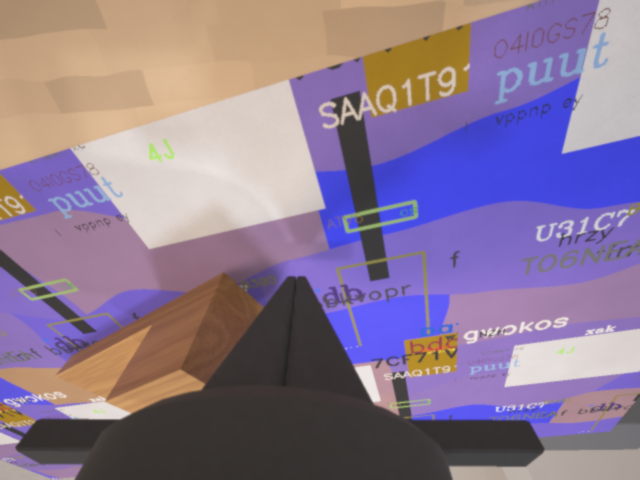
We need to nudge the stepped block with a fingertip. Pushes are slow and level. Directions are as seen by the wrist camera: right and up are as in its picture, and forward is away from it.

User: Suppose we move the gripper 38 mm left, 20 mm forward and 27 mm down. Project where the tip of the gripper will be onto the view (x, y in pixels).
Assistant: (216, 337)

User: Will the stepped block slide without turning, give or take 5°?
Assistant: Yes.
